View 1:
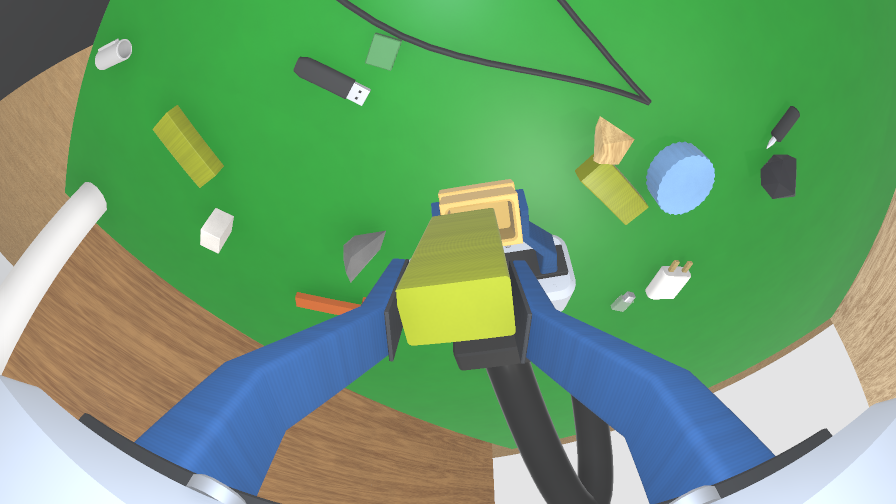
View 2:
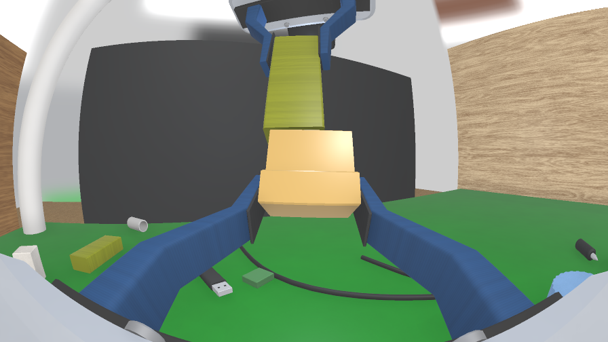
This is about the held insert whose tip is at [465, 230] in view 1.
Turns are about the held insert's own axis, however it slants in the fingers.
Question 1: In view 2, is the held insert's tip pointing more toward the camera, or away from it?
Toward
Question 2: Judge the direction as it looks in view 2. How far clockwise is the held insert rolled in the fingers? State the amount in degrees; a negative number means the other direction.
+10
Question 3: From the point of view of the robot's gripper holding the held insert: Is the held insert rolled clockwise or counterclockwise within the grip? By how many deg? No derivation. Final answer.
Counterclockwise, 10 deg
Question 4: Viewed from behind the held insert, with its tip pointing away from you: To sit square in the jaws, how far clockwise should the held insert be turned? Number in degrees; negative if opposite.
+10
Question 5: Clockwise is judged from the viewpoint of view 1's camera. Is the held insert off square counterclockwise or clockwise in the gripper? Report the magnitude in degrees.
Counterclockwise, 10 deg
